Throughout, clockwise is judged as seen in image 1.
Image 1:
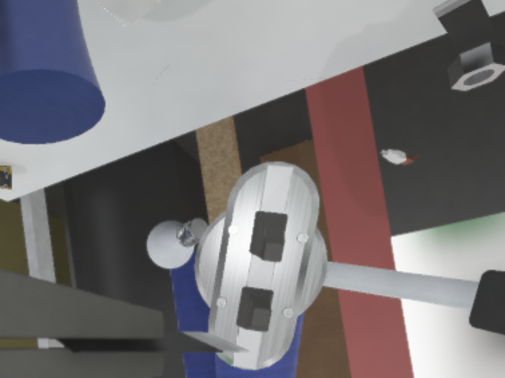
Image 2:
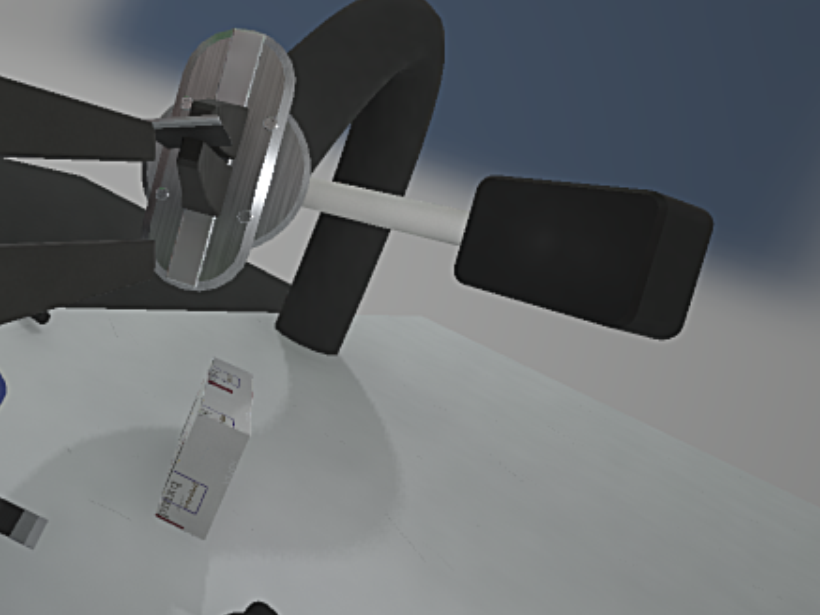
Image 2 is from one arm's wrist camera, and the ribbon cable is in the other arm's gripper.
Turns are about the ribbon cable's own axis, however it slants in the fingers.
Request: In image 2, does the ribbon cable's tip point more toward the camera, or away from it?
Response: Toward

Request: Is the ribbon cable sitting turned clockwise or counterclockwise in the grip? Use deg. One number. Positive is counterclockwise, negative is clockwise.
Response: -17

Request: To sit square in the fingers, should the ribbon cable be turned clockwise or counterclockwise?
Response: Counterclockwise
